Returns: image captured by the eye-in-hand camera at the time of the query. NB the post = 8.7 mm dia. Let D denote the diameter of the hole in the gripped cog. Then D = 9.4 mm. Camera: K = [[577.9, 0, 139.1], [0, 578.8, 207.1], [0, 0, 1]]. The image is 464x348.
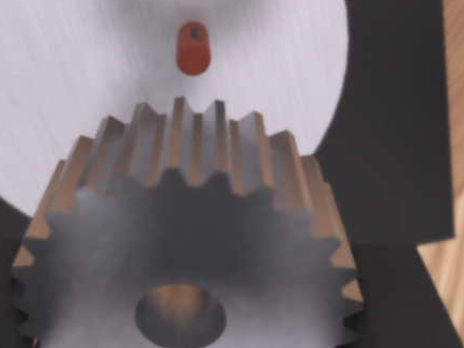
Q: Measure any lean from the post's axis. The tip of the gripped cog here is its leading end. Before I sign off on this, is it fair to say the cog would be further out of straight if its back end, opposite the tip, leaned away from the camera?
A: Yes

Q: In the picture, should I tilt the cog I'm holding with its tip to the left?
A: Yes

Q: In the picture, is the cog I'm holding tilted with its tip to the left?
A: No

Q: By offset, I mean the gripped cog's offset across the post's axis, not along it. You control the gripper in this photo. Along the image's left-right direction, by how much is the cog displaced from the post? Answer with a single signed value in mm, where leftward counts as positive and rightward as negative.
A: +1.7 mm

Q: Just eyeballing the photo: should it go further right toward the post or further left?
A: It should go further right.

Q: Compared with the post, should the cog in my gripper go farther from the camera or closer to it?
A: It should go farther from the camera.

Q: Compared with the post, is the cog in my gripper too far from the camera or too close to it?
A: It's too close to the camera.

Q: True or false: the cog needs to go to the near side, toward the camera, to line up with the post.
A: False
